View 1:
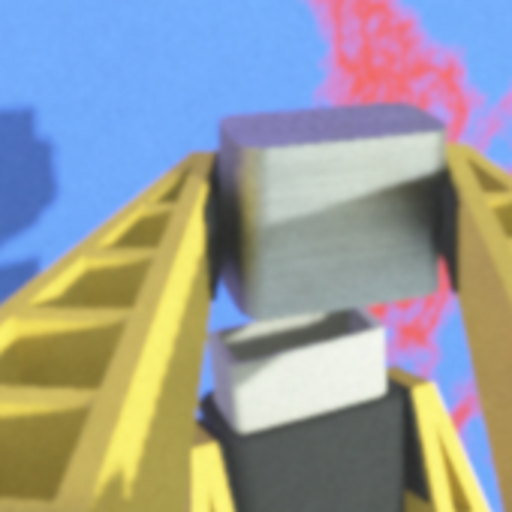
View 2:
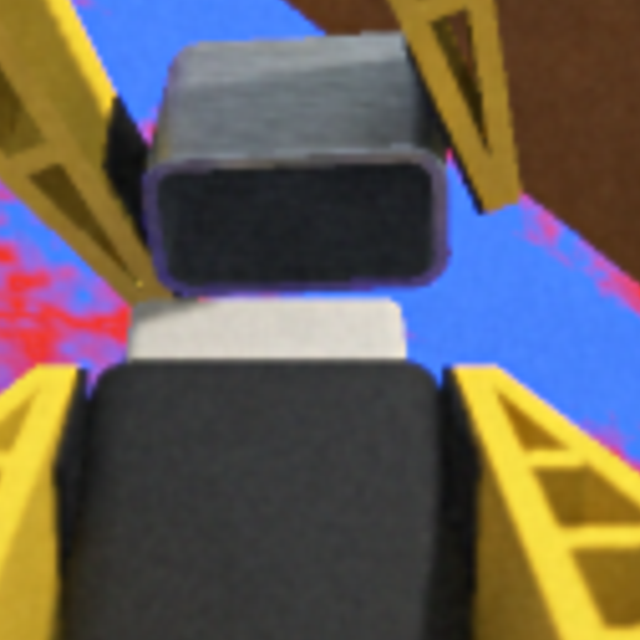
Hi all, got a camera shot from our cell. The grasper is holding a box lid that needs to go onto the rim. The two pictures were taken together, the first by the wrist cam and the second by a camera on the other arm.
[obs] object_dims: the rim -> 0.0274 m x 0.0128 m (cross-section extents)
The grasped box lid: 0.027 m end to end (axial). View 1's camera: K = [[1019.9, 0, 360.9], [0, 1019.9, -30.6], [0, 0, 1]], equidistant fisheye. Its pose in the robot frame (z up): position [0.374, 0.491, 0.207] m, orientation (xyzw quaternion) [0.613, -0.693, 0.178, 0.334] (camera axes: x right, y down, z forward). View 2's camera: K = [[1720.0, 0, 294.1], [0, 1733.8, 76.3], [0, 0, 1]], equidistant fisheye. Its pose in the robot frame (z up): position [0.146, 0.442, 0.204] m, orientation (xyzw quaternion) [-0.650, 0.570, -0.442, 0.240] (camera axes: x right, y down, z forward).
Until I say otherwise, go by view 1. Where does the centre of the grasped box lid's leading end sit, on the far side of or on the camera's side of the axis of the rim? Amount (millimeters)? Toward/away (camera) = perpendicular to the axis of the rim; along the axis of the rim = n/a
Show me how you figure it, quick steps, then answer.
View 1: leading end at (330, 285), rim at (295, 330)
View 2: leading end at (296, 225), rim at (265, 352)
Let g be the gap along the axis, d the offset away from view 1's camera, and s the offset to the right in view 1
s ≈ 6.0 mm
In view 1 it looks 6.6 mm out along the axis: 0.87 g + 0.49 d - 0.01 s = 6.6
In view 2 it looks 13.2 mm out along the axis: 0.59 g - 0.75 d + 0.29 s = 13.2
Solving: g = 11.3 mm, d = -6.4 mm
Answer: 6.4 mm to the camera's side
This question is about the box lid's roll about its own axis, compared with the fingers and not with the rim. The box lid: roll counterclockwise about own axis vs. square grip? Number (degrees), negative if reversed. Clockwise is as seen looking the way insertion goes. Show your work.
Across its leading end, its midline runs from (229, 298) to (424, 271)
Square in the fingers, that would run from (226, 283) to (433, 285)
So it's rolled about 19° counterclockwise
Answer: 19
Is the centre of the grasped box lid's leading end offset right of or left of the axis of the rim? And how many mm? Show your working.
Leading end at (330, 285), rim at (295, 330)
Gap along the axis ≈ 11.3 mm
Pushed straight on, it lands at (333, 347)
Its miss has a component of 37.3 px right
Scale that way ≈ 6.19 px/mm
Offset = 37.3 / 6.19 = 6.0 mm
Answer: 6.0 mm right
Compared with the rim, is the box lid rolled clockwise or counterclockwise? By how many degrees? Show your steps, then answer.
Across its leading end, its midline runs from (229, 298) to (424, 271)
Matched to the rim, that would run from (232, 302) to (421, 268)
So it's rolled about 5° clockwise
Answer: 5 degrees clockwise
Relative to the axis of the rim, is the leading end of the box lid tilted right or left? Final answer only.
Left
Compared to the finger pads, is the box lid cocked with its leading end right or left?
Left
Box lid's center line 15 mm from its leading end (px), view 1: (331, 196)
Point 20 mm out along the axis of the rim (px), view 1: (287, 220)
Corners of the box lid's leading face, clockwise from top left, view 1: (215, 275), (403, 251), (448, 294), (244, 324)
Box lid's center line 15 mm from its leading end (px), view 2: (302, 153)
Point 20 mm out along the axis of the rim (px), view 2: (265, 245)
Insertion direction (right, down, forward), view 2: [0.02, 0.46, -0.89]
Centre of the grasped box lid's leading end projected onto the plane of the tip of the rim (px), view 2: (298, 286)
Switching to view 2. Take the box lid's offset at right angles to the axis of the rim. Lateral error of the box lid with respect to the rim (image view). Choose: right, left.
Right
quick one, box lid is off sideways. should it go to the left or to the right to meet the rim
to the left
